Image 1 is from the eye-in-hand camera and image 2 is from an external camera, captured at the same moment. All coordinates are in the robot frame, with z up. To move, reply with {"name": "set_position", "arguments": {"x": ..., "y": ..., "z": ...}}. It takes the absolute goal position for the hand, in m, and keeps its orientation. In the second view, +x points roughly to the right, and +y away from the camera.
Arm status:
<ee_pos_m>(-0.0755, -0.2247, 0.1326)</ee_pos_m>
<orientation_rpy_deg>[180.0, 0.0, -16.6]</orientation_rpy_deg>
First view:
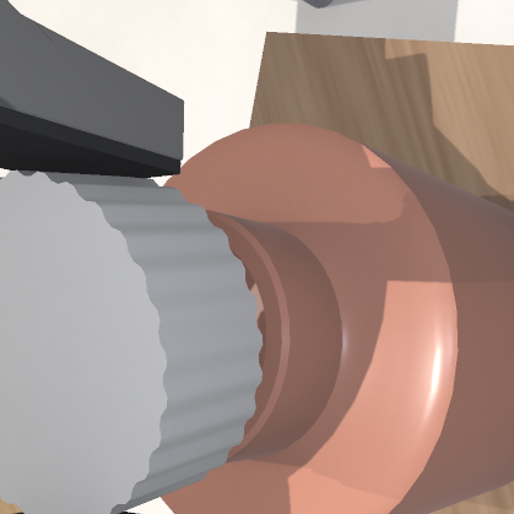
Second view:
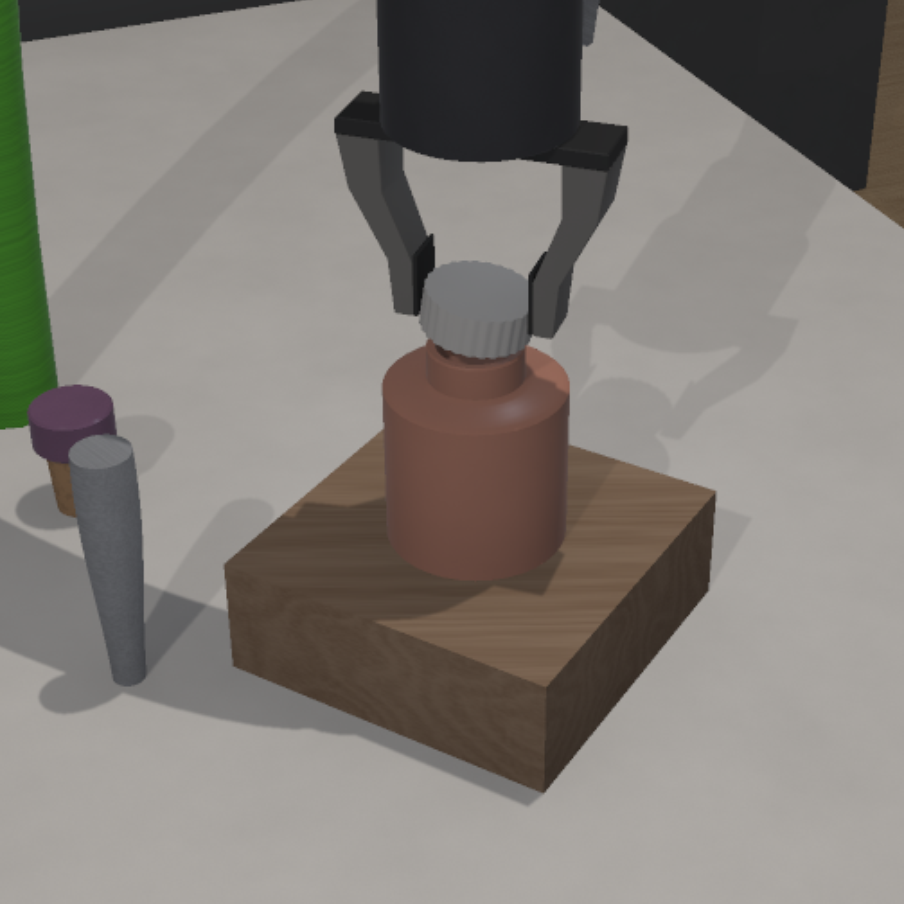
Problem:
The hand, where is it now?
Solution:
(-0.0755, -0.2247, 0.1326)

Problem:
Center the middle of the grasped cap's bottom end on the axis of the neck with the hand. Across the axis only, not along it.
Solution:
{"name": "set_position", "arguments": {"x": -0.0754, "y": -0.2246, "z": 0.1326}}

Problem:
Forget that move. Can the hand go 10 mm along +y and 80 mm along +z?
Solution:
{"name": "set_position", "arguments": {"x": -0.0755, "y": -0.2147, "z": 0.2126}}
